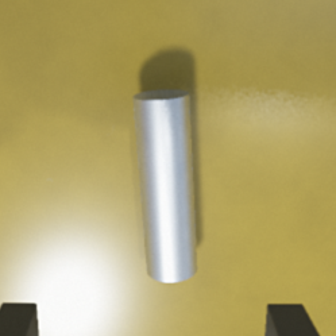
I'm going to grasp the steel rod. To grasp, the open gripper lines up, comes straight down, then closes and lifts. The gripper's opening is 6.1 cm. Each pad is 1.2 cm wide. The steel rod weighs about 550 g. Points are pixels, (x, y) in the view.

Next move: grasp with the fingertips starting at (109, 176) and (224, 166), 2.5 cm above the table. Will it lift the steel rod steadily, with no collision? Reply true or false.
false
